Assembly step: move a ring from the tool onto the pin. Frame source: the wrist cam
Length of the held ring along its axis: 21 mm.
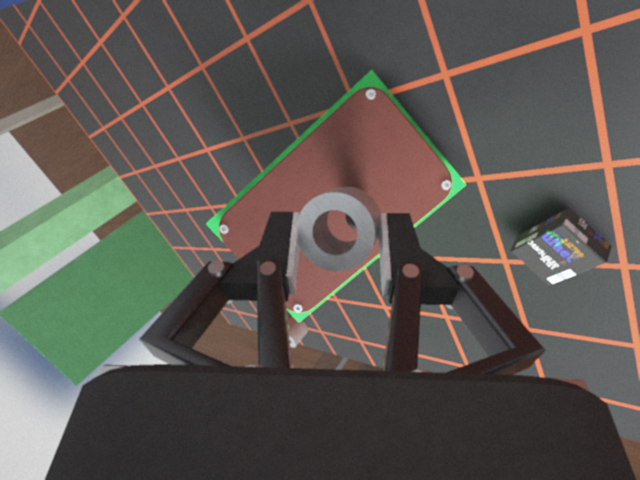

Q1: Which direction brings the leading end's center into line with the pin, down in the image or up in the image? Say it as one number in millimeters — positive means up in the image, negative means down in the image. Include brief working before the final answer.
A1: Leading end at (346, 221), pin at (360, 216)
Gap along the axis ≈ 3.9 mm
Pushed straight on, it lands at (346, 220)
Its miss has a component of 4.0 px down in the image
Scale that way ≈ 2.67 px/mm
Offset = 4.0 / 2.67 = 1.5 mm
Answer: +1.5

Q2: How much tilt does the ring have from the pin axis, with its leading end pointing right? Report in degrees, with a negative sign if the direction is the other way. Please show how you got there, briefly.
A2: Leading end at (346, 221)
20 mm back along its center line: (335, 232)
If it were straight, that would be at (347, 232)
The difference has a component of 12.5 px left
At about 3.18 px/mm, that's 12.5 / 3.18 = 3.9 mm
Its rear end leans asin(3.9 / 20) = 11° that way, so its leading end points right
Answer: +11
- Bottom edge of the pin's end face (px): (360, 227)
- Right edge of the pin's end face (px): (371, 216)
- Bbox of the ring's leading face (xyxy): [313, 186, 382, 255]
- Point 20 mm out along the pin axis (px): (363, 225)
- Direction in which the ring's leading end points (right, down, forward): [0.25, -0.21, 0.95]
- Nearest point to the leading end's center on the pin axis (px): (360, 217)
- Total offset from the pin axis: 5.2 mm
